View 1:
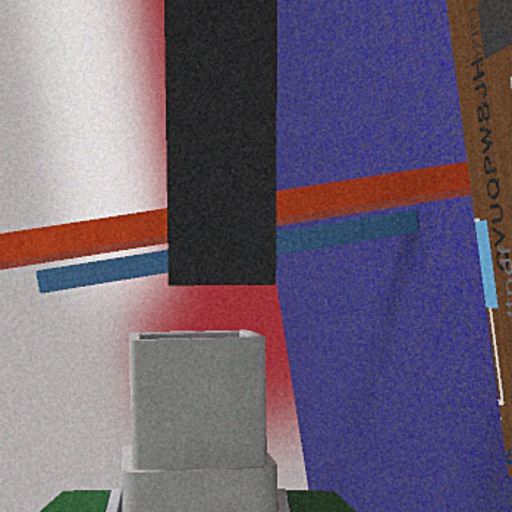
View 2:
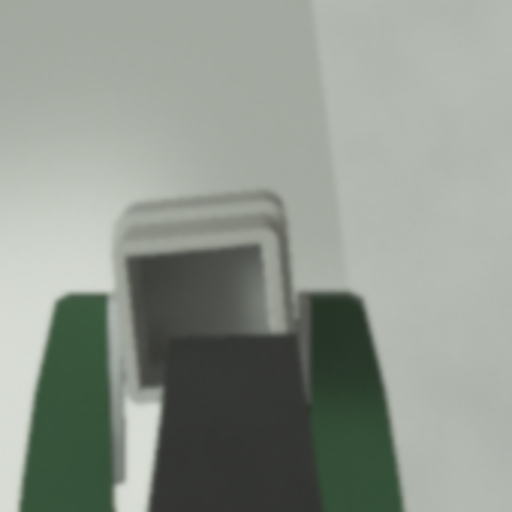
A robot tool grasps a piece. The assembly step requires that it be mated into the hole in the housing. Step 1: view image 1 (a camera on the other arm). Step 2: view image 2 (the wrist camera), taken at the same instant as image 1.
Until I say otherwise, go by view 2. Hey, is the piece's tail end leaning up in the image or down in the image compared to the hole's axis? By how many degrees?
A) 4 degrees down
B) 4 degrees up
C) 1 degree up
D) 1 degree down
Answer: A

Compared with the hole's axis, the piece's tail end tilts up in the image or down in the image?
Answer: down

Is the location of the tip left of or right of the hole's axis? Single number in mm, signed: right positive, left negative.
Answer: 4.1

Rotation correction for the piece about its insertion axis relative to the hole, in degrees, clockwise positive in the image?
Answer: -3

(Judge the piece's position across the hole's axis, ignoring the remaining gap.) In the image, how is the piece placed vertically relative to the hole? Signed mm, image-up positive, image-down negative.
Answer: -8.0 mm

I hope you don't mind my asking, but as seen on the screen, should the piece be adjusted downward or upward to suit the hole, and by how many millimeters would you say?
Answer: Upward, 8.0 mm
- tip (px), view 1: (220, 281)
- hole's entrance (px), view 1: (193, 334)
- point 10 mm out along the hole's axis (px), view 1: (192, 269)
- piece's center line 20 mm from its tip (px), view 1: (219, 139)
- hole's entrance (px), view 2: (201, 317)
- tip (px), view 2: (235, 396)
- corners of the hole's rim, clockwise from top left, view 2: (126, 256), (262, 243), (275, 377), (141, 389)
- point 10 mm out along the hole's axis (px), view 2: (199, 331)
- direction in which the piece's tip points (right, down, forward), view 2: [-0.01, -0.27, 0.96]
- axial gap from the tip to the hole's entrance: 8.2 mm
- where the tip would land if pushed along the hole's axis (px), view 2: (236, 382)
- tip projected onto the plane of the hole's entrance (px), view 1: (220, 337)

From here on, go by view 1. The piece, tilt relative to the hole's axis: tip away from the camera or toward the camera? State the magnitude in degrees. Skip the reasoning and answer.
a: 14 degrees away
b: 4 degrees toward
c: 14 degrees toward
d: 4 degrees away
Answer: d

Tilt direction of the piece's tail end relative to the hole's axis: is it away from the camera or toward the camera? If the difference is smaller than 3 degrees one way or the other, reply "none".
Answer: toward
